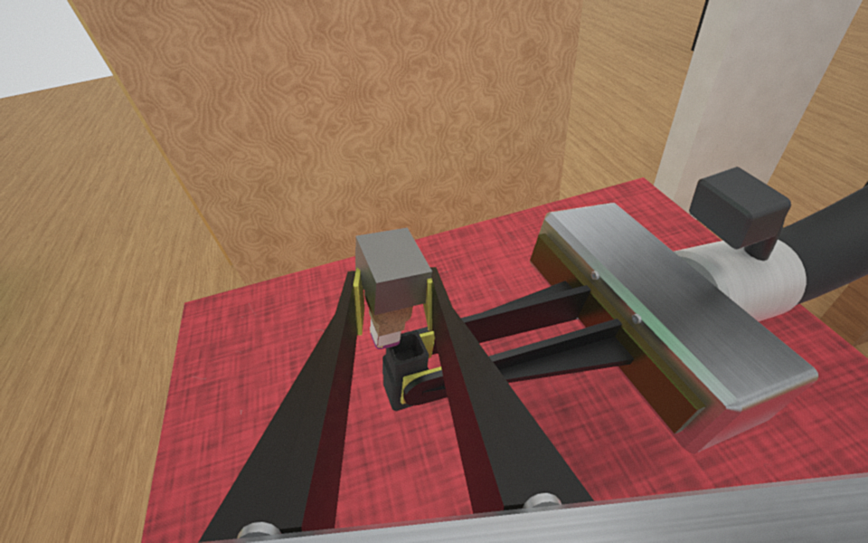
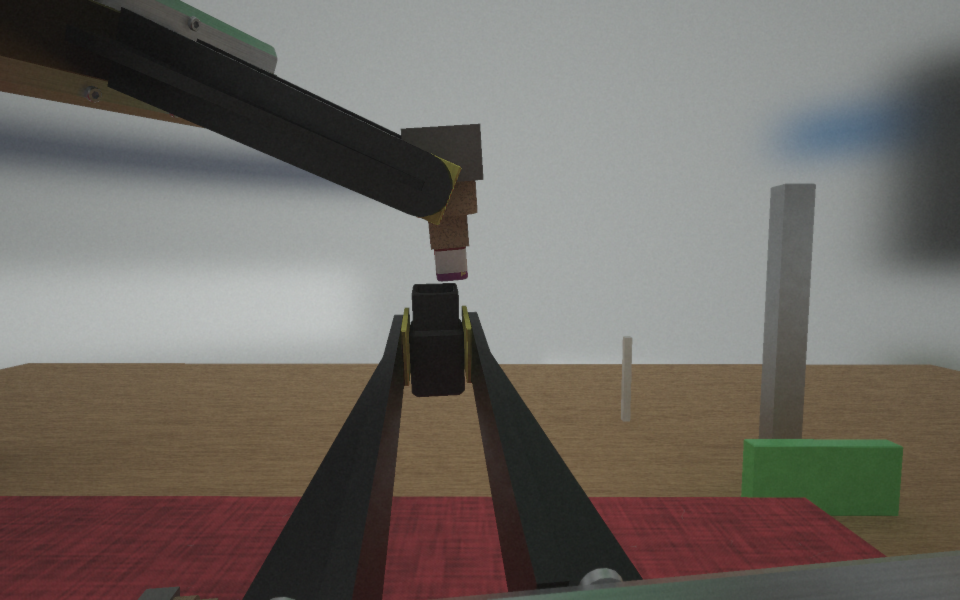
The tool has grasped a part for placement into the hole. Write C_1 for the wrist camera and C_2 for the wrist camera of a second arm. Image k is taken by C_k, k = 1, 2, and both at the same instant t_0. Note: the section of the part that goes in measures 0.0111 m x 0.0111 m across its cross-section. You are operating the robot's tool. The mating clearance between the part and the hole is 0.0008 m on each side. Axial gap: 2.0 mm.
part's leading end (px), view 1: x=384, y=337
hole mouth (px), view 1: x=406, y=346
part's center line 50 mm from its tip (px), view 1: x=392, y=254
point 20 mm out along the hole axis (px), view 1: x=408, y=316
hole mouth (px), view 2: x=435, y=288
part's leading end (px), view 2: x=451, y=276
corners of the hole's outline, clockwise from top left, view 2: x=417, y=284, x=452, y=283, x=454, y=291, x=415, y=293
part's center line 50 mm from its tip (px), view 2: x=439, y=129
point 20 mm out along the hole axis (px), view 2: x=433, y=229
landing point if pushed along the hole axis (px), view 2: x=452, y=282
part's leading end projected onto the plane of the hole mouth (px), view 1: x=384, y=340
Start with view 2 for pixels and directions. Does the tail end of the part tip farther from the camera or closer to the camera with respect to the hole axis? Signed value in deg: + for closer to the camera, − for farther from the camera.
3
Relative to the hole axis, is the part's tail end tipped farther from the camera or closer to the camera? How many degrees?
closer, 3 degrees
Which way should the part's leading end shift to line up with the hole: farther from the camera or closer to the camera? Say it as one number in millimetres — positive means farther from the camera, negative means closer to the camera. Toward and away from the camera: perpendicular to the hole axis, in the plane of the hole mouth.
-8.3
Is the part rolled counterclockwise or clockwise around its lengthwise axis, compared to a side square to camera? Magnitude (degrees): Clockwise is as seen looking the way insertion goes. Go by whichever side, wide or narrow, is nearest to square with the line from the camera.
counterclockwise, 3 degrees
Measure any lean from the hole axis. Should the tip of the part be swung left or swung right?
It should be swung left.
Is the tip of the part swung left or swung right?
It's swung right.
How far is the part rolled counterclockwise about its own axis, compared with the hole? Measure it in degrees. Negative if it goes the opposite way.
1
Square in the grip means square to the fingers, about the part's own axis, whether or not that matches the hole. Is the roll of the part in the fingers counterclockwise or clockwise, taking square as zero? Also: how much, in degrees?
counterclockwise, 17 degrees
